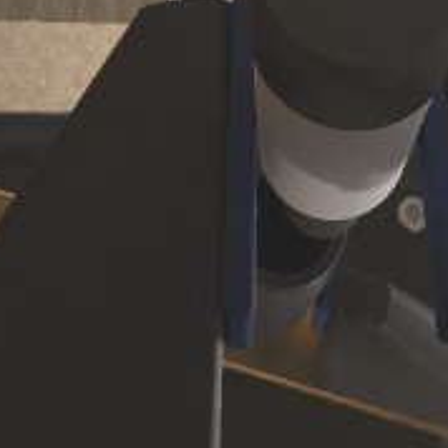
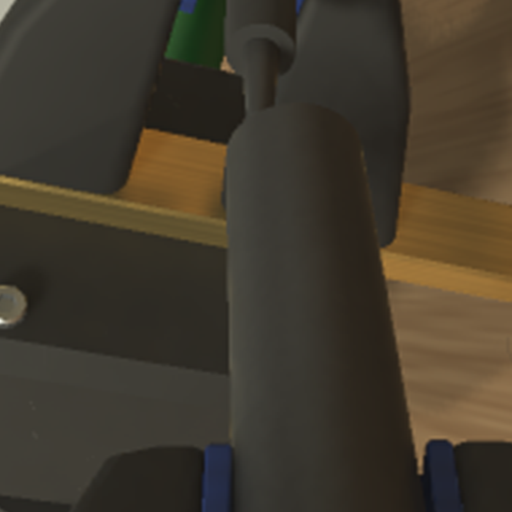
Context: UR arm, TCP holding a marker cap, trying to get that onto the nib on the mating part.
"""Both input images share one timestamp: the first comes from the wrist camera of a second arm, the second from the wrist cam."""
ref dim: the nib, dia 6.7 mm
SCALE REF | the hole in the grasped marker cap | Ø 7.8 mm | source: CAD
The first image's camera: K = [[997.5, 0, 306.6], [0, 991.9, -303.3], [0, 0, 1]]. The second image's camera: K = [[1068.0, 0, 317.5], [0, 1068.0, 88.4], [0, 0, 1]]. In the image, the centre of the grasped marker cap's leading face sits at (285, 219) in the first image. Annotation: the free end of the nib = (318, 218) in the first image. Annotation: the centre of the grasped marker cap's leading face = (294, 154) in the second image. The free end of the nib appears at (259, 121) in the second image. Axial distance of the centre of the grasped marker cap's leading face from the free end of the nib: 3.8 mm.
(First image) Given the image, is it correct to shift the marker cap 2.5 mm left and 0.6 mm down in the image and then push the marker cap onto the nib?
Not yet. That move goes the wrong way. Tilt the marker cap's tail end 2 degrees right, pivoting on its leading end. Shift the marker cap 2.5 mm right and 0.6 mm down in the image. Then slide it straight on.
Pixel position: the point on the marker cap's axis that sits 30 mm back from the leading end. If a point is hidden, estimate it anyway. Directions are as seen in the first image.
(271, 273)
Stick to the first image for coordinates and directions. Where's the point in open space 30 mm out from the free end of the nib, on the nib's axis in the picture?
(308, 279)
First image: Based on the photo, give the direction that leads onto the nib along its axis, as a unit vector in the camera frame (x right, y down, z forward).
[0.03, -0.62, -0.78]
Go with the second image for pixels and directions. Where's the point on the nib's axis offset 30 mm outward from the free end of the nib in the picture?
(256, 463)
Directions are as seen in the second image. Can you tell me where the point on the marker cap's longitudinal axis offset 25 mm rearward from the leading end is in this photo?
(322, 442)
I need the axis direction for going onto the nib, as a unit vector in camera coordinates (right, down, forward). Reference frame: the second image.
[-0.04, -0.61, 0.79]
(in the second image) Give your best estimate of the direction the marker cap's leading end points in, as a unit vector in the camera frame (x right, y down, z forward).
[-0.08, -0.61, 0.79]
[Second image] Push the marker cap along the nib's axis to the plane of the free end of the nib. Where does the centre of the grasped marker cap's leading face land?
(293, 121)
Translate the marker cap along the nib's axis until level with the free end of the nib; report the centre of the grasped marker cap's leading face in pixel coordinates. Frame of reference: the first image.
(286, 209)
